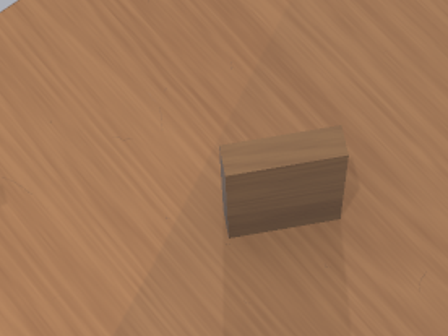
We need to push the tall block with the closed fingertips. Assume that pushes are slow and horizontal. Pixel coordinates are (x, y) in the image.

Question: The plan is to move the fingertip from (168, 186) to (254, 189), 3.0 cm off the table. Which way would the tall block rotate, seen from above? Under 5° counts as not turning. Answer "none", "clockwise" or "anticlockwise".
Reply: none
